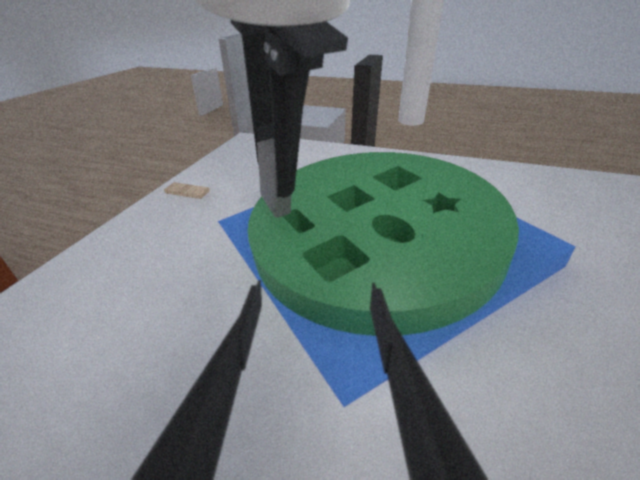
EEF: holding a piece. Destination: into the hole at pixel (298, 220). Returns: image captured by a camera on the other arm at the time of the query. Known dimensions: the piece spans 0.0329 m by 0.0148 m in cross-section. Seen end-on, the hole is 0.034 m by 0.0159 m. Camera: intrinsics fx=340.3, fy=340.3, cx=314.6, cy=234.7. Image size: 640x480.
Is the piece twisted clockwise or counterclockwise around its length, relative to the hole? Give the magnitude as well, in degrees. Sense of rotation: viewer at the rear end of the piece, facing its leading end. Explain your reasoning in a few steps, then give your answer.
Across its leading end, its midline runs from x=267, y=205 to x=283, y=200
Matched to the hole, that would run from x=267, y=205 to x=283, y=199
So it's rolled about 2° clockwise
So: 2 deg clockwise
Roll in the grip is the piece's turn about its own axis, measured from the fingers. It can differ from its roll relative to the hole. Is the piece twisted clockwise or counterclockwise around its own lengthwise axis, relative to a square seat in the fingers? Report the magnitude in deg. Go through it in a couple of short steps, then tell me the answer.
Across its leading end, its midline runs from x=267, y=205 to x=283, y=200
Square in the fingers, that would run from x=267, y=205 to x=283, y=200
So it's rolled about 0°
So: 0 deg
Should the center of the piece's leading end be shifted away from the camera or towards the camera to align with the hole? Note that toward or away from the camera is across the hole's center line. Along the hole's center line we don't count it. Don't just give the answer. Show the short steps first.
Leading end at x=275, y=202, hole at x=298, y=220
Gap along the axis ≈ 13.7 mm
Pushed straight in, it lands at x=278, y=215
Its miss has a component of 8.2 px away from the camera
Scale that way ≈ 0.67 px/mm
Offset = 8.2 / 0.67 = 12.2 mm
So: Towards
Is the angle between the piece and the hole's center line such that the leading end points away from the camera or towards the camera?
Away
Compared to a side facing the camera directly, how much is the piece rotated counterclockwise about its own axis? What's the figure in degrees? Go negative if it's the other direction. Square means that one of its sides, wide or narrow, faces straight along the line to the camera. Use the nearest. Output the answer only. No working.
24
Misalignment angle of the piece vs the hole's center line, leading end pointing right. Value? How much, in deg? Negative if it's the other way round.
-8
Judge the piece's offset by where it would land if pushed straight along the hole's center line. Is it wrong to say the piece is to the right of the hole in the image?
Yes
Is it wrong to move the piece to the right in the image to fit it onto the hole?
No
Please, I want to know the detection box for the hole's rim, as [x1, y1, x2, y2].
[280, 208, 316, 234]
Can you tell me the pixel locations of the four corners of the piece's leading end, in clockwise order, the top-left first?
x=259, y=192, x=275, y=187, x=292, y=213, x=275, y=218
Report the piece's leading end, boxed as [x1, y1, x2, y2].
[259, 187, 292, 218]
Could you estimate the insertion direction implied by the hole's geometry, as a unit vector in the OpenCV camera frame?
[0.10, 0.77, 0.62]
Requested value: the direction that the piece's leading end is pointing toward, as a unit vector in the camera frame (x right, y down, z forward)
[-0.08, 0.63, 0.77]
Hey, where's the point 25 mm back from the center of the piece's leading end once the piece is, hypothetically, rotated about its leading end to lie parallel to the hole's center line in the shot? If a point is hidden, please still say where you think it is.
x=269, y=176
